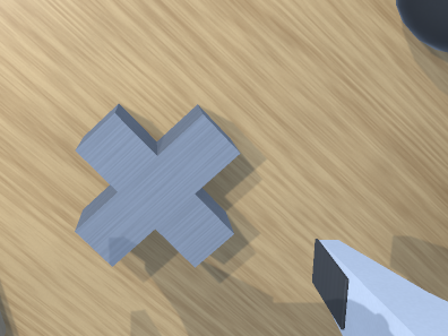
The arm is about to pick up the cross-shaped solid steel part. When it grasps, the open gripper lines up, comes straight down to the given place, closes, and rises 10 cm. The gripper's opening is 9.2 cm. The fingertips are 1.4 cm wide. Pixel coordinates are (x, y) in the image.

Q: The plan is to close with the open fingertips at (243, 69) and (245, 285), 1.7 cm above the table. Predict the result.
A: It slips out as the fingers close.
